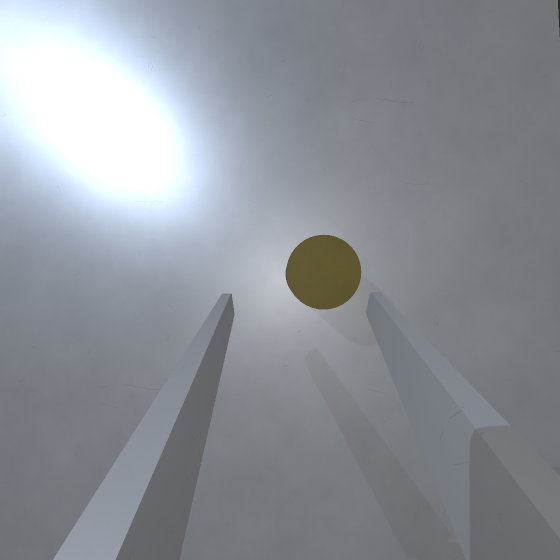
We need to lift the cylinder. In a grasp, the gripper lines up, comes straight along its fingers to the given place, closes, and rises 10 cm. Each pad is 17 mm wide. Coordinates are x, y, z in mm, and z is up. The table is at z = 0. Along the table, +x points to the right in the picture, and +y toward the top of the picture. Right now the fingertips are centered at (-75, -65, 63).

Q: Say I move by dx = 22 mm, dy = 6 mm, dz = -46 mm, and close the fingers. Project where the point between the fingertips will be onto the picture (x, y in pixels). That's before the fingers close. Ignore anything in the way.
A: (323, 289)

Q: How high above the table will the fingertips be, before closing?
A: 18 mm

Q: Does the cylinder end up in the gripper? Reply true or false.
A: true
